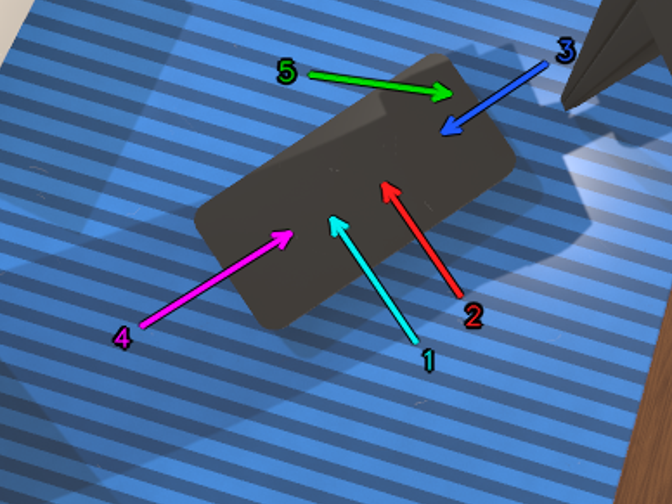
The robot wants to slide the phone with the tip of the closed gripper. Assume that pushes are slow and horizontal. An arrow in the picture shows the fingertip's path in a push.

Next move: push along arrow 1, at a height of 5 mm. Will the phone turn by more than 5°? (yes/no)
yes
